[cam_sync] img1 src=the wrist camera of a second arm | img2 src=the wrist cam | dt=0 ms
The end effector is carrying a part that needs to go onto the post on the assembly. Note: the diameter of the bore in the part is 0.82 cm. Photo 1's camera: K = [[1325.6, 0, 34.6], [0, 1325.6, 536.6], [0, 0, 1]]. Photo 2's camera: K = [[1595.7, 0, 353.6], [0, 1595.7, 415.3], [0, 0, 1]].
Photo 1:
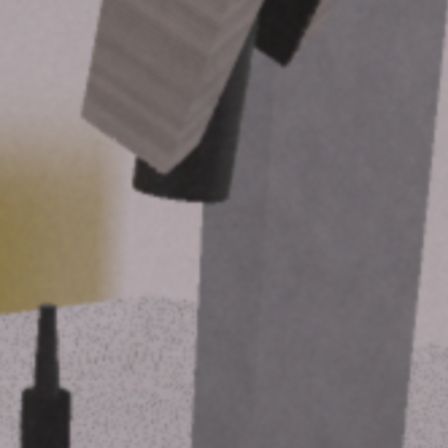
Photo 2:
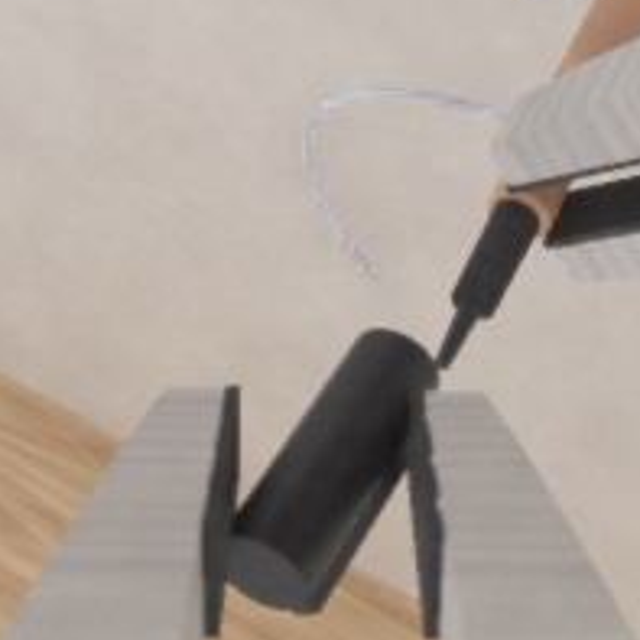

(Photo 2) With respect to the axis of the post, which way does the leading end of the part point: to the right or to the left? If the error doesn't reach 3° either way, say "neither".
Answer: Right
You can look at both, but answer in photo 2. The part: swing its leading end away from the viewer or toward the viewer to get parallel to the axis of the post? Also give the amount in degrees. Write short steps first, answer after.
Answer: If it were straight, the part would be seen about 55° from end-on
It's seen about 51° from end-on
Its back end leans 55 - 51 = 4° toward the viewer, so its leading end points away from the viewer
Final answer: 4° toward
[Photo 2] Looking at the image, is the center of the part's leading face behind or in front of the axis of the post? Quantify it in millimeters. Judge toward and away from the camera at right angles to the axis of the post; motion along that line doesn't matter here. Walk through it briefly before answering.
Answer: Photo 2: leading end at (397, 363), post at (441, 365)
Photo 1: leading end at (179, 194), post at (47, 305)
Let g be the gap along the axis, d the offset away from photo 2's camera, and s the offset to the right in photo 2
s ≈ -4.7 mm
In photo 2 it looks 2.1 mm out along the axis: 0.81 g + 0.59 d + 0.01 s = 2.1
In photo 1 it looks 14.4 mm across the axis (right is positive): -0.62 d - 0.78 s = 14.4
Solving: g = 15.3 mm, d = -17.3 mm
Final answer: 17.3 mm in front
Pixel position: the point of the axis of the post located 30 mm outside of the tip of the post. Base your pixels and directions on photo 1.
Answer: (52, 44)
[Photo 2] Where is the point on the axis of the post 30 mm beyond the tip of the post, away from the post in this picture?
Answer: (346, 551)
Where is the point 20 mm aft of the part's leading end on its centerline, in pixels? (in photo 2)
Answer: (315, 488)
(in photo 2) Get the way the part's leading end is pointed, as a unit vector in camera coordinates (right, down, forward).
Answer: [0.44, -0.67, 0.60]
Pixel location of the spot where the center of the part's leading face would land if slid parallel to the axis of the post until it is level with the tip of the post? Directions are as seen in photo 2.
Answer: (446, 270)
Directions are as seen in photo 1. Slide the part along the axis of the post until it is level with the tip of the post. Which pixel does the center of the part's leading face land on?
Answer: (172, 328)
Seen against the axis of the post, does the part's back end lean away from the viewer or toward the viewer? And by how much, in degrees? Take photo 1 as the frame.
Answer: 0°
